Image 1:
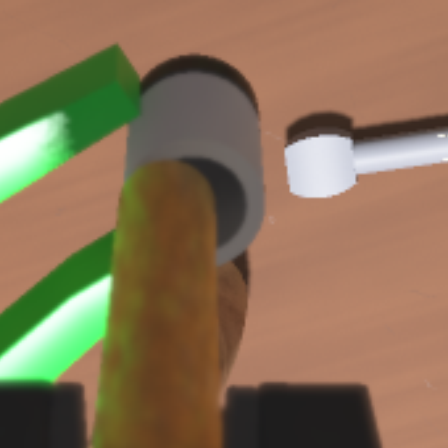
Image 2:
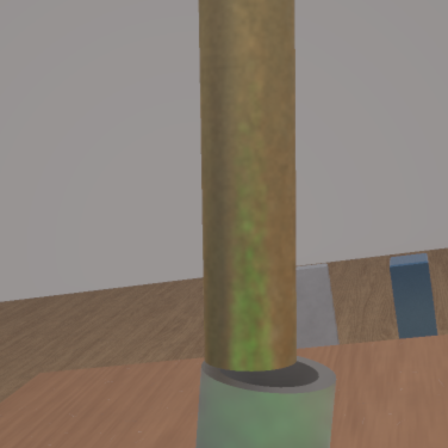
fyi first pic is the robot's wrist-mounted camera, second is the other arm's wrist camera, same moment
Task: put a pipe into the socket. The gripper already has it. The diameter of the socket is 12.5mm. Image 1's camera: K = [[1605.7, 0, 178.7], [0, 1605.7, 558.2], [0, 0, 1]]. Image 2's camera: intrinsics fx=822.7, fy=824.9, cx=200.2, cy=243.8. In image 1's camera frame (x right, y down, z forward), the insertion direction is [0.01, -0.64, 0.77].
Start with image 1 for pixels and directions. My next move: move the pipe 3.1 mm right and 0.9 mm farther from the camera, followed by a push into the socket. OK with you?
No. Tilt the pipe's rear end 6° farther from the camera, pivoting on its tip. Then make that move, and guide it straight in.
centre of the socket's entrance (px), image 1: x=193, y=206
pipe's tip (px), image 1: x=166, y=206
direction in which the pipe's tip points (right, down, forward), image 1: [0.01, -0.56, 0.83]
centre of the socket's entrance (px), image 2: x=268, y=370
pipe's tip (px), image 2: x=250, y=359
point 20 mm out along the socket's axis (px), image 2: x=281, y=209
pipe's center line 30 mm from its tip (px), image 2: x=247, y=107
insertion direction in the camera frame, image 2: [-0.07, 0.99, 0.16]
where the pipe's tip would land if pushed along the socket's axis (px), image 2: x=249, y=374
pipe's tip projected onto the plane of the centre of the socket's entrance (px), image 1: x=167, y=199
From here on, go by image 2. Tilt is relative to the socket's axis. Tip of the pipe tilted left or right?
Right
